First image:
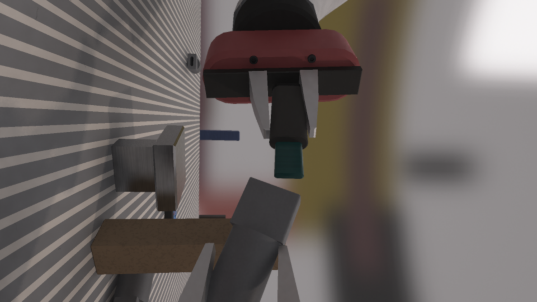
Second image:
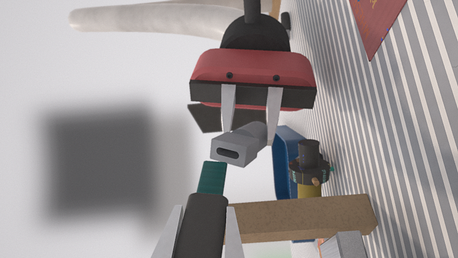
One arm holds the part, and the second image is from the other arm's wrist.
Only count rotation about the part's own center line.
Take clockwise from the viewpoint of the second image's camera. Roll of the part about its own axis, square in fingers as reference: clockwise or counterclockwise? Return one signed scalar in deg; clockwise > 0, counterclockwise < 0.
3

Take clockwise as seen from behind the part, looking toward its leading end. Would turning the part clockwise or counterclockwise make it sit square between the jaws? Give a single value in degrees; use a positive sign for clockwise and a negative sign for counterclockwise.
3
